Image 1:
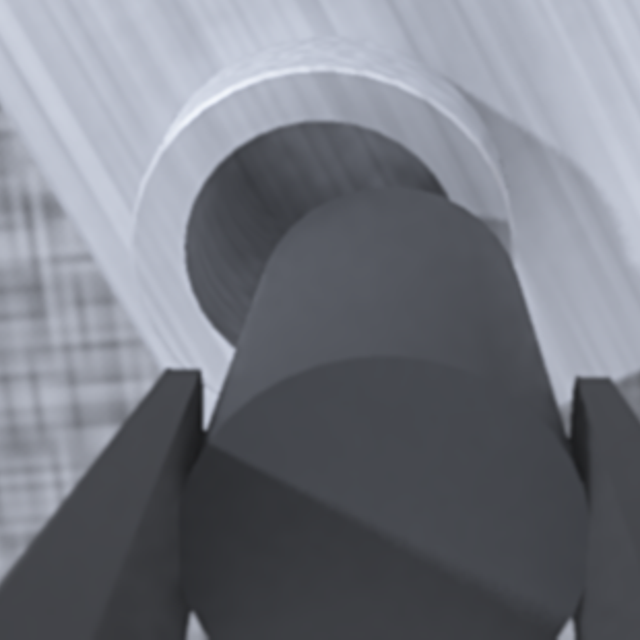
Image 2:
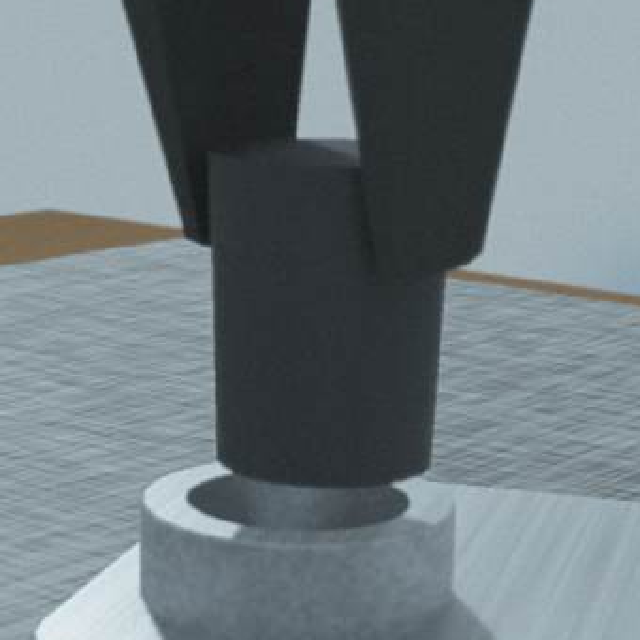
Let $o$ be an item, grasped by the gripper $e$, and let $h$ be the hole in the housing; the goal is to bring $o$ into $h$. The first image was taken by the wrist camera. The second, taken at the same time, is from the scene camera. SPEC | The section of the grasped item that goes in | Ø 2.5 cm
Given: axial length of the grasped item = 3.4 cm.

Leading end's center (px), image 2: [323, 459]
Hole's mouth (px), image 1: [323, 253]
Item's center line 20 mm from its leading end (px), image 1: [387, 431]
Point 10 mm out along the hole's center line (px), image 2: [300, 412]
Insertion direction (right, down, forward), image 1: [-0.02, -0.23, 0.97]
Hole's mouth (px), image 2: [298, 498]
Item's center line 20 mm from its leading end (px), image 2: [328, 279]
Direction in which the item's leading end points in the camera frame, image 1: [-0.02, -0.23, 0.97]
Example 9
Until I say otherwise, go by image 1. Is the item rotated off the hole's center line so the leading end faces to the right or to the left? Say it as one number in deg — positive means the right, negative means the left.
0
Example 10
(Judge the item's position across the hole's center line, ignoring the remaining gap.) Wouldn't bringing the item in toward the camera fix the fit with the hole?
Yes
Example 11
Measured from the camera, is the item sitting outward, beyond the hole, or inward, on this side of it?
Outward
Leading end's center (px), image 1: [390, 312]
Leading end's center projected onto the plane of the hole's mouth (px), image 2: [322, 515]
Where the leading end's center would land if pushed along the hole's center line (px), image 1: [391, 282]
